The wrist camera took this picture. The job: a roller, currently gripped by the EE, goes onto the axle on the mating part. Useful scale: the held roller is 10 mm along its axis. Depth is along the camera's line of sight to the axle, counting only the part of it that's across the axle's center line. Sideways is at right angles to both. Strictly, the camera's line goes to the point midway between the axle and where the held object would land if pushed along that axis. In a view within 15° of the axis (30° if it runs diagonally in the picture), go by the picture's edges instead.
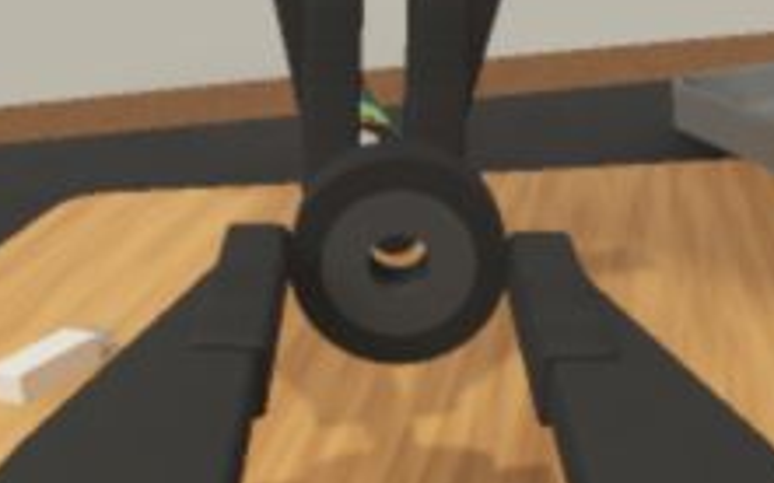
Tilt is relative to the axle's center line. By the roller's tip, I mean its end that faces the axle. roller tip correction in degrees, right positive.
-7
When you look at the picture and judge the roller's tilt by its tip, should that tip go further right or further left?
The tip should go further left.
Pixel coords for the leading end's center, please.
(398, 238)
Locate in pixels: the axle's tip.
(394, 230)
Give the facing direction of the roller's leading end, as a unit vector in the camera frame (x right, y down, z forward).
[0.02, -0.26, 0.97]
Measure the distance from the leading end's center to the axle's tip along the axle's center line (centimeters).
0.3
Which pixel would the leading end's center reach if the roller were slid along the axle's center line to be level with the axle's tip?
(394, 231)
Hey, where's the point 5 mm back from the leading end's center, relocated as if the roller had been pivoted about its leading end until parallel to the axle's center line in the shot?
(403, 250)
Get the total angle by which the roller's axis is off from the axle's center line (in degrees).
7
